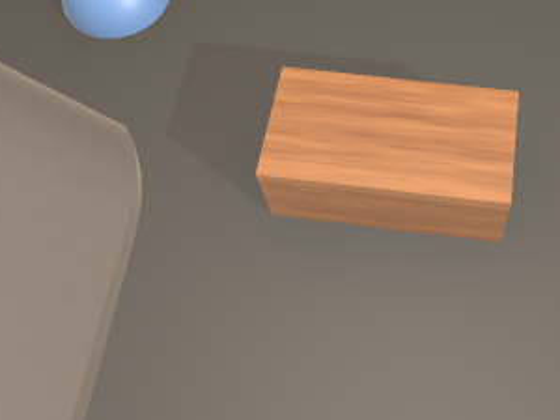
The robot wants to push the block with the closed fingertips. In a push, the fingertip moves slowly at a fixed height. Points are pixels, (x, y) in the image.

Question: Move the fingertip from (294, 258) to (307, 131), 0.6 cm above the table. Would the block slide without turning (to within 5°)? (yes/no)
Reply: no
